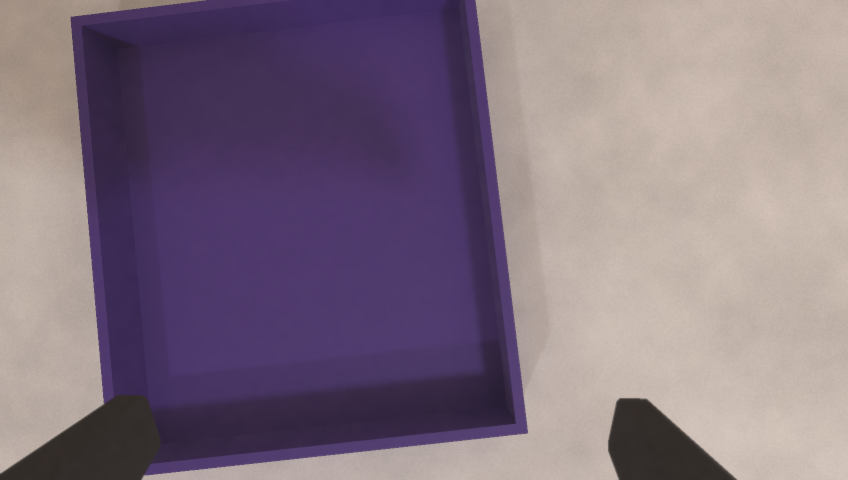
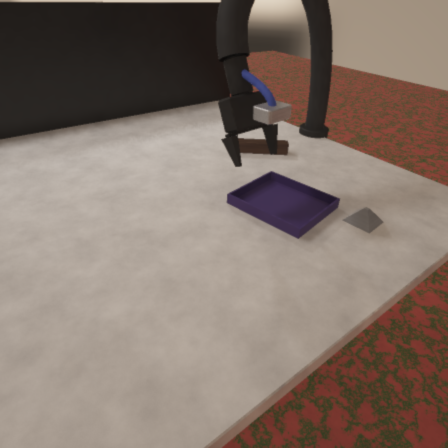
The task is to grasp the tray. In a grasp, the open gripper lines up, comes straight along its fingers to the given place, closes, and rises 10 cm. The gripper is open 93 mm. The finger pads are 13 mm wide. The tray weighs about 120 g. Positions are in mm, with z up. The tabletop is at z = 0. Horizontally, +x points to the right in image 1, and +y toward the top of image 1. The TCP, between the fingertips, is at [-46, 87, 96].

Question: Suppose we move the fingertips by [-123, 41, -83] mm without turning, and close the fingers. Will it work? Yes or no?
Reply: Yes

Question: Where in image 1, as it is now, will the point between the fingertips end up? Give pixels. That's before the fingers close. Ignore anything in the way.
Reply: [98, 236]

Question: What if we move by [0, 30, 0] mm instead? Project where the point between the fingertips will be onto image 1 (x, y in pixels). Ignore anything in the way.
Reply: [381, 273]

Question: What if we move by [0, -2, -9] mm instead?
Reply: [385, 414]

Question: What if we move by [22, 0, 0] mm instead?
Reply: [488, 421]

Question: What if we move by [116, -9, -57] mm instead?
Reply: [755, 386]
